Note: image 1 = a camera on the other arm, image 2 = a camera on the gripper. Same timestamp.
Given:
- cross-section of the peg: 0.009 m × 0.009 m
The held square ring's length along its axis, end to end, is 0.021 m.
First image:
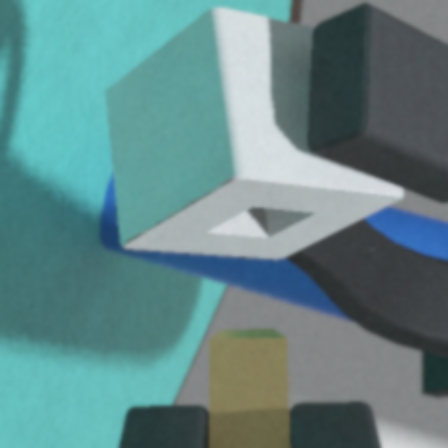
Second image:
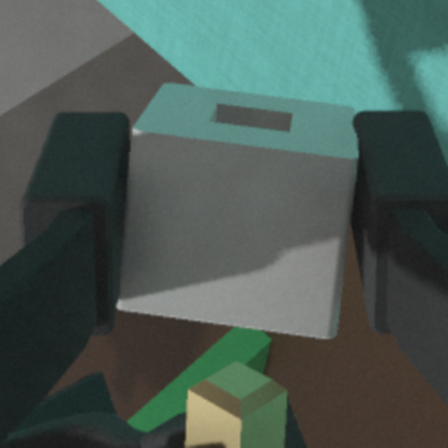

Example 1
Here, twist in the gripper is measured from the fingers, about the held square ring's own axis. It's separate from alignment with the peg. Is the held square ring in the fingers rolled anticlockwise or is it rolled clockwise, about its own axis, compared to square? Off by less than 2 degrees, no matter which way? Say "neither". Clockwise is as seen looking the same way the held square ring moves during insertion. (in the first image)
clockwise
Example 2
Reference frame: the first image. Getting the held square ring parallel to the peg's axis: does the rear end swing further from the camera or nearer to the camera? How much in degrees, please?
1 degree further
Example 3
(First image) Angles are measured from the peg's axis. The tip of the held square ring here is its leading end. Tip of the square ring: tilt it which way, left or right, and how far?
7° to the left
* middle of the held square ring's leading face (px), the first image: (261, 222)
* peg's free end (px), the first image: (247, 335)
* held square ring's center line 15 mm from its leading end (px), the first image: (244, 110)
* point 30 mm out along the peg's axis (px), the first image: (244, 103)
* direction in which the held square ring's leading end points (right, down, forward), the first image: [0.14, 0.93, -0.33]
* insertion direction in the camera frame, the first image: [0.02, 0.93, -0.36]
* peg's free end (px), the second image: (238, 379)
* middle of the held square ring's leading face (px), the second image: (233, 282)
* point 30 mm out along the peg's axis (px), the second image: (250, 156)
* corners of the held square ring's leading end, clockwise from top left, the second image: (148, 233), (336, 259), (336, 341), (111, 309)
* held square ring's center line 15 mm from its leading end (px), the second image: (246, 164)
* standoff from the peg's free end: 14 mm
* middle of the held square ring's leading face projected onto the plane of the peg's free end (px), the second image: (228, 385)
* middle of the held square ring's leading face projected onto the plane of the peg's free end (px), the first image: (263, 334)
